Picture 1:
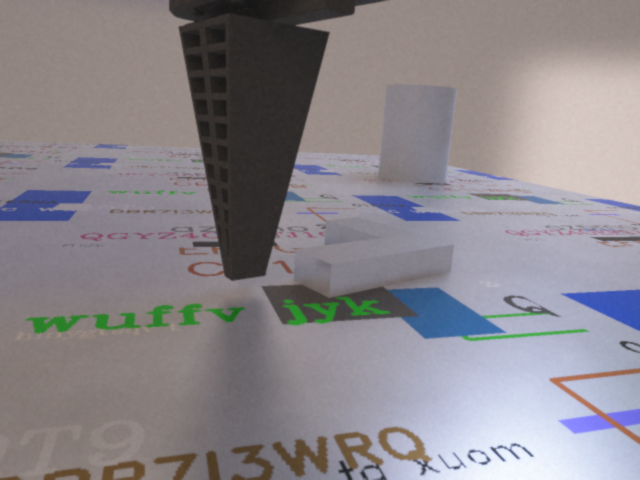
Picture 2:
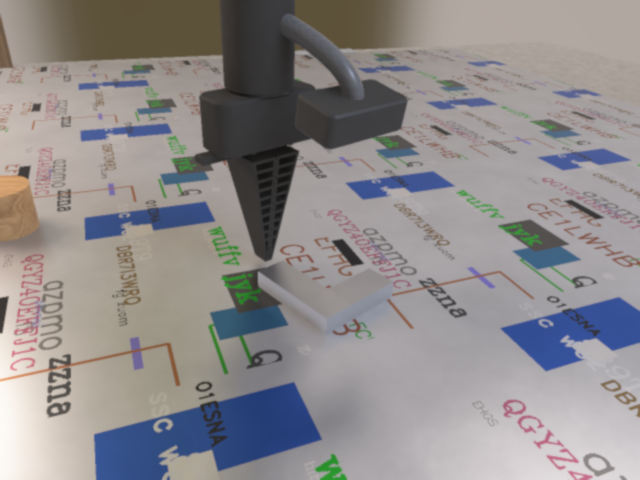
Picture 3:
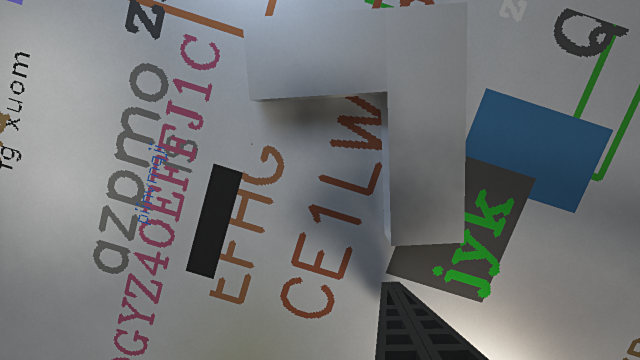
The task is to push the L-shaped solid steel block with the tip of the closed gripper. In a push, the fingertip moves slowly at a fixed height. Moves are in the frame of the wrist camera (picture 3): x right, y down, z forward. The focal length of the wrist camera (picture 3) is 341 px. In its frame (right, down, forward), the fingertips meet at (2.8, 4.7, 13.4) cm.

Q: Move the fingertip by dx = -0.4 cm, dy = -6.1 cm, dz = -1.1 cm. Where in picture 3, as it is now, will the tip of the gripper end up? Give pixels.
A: (385, 141)

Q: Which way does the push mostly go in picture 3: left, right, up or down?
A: up

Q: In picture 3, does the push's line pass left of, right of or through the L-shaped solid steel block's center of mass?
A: Through it

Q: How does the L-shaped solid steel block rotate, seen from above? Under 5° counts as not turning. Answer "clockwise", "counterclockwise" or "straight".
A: straight

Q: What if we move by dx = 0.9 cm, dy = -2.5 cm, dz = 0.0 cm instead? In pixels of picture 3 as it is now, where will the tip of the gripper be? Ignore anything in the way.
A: (413, 237)
